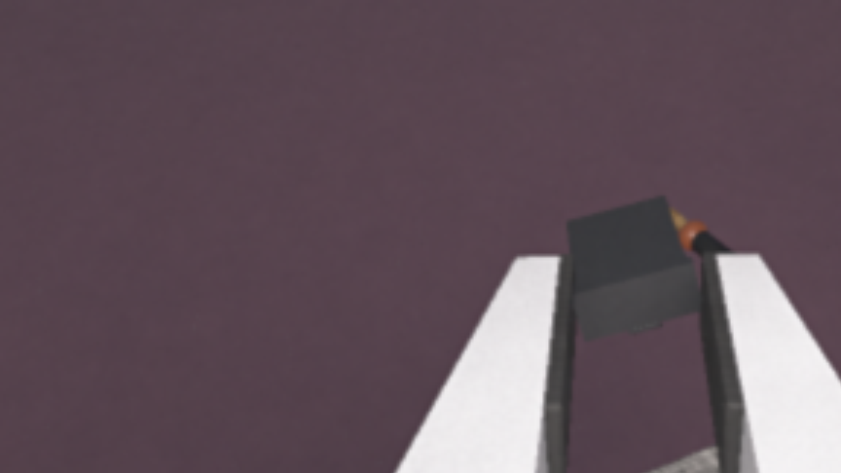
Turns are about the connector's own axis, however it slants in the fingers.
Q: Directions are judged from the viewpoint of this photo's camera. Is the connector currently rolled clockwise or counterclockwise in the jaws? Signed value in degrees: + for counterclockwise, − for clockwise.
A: 13
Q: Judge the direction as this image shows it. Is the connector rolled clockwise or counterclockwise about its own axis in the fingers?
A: Counterclockwise
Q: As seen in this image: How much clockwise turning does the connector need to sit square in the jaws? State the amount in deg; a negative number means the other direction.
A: 13
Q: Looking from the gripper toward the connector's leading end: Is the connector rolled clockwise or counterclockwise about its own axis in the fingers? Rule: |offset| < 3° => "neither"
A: Counterclockwise
